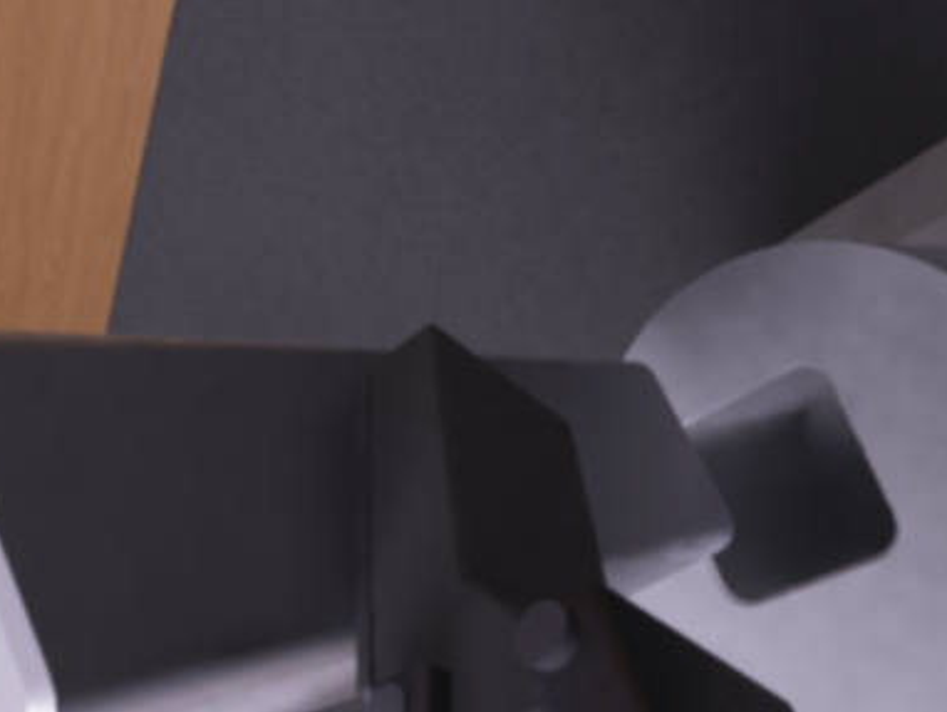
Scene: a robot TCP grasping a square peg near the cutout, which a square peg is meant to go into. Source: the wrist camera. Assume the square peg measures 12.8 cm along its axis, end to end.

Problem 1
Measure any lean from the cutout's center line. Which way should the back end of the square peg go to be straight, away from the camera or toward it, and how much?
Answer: Away from the camera, 10 degrees.

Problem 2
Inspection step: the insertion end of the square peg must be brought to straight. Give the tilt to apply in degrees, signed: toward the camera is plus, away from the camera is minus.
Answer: 10°

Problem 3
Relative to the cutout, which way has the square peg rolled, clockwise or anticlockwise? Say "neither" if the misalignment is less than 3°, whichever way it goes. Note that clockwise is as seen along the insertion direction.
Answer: anticlockwise

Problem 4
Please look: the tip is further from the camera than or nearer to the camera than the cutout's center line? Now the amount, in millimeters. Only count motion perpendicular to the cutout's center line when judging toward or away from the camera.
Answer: further, 3.9 mm

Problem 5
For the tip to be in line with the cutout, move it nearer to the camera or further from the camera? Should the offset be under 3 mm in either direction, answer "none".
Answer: nearer

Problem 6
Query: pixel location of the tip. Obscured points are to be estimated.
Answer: [608, 491]

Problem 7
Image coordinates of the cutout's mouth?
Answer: [771, 488]

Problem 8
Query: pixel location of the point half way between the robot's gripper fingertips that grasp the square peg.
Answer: [327, 499]

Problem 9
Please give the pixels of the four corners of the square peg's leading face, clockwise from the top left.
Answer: [496, 454], [642, 361], [735, 534], [576, 615]

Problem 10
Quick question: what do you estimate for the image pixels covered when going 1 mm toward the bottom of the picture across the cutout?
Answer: 5.4

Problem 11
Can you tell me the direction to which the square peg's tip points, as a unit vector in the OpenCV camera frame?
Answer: [0.60, -0.07, 0.79]

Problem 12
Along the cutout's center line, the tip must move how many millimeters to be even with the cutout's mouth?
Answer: 44.1 mm

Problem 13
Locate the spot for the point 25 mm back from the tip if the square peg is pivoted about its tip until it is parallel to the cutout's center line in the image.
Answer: [510, 514]

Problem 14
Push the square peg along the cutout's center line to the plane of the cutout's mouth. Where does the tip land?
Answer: [744, 461]

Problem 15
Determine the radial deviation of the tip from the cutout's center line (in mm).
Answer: 7.3 mm
